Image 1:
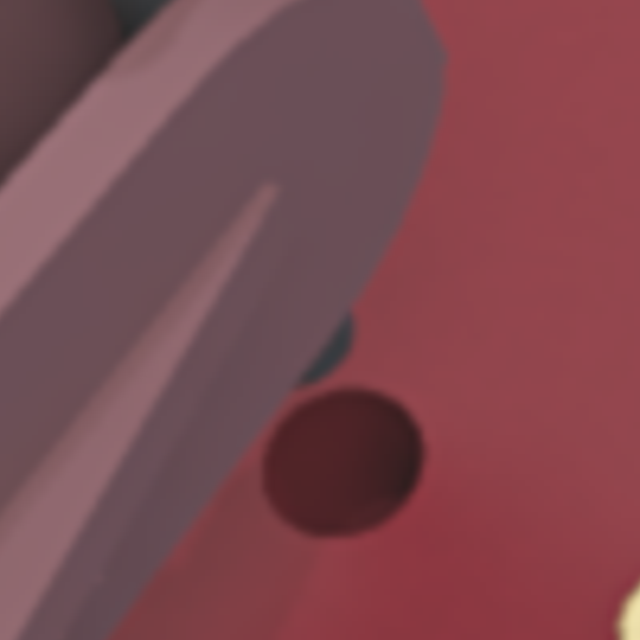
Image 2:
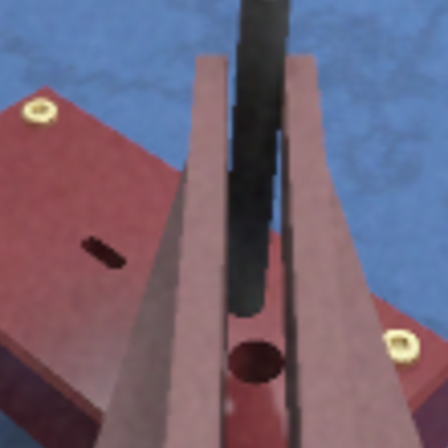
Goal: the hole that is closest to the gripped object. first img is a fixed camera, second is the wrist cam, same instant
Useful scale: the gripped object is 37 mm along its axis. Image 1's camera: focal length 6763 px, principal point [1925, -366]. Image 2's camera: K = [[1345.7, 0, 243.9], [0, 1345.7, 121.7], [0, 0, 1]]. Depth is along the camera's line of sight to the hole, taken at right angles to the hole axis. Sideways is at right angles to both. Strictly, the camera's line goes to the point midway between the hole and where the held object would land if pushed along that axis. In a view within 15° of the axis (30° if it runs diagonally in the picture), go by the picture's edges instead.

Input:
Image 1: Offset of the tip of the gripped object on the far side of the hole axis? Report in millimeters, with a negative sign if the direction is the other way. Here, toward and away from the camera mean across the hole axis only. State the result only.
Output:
+1.8

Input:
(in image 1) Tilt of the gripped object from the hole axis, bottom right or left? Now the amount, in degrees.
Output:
Hard to tell from this view: somewhere between 29° left and 1° left. I'd look again from closer, or from another side.
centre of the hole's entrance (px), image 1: [343, 462]
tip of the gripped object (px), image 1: [292, 333]
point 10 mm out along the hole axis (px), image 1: [279, 352]
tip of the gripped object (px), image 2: [242, 302]
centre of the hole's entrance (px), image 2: [256, 361]
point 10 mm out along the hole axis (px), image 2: [256, 293]
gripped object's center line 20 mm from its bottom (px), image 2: [254, 141]
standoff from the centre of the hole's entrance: 7.3 mm
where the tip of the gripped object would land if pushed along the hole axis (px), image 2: [242, 351]
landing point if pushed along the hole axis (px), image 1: [338, 413]
